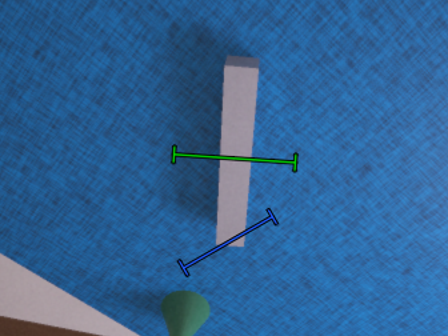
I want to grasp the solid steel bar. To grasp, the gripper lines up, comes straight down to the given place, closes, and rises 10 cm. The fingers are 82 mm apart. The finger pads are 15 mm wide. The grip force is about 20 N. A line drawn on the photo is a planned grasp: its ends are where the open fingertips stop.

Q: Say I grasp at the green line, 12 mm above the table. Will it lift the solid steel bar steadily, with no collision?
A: Yes.
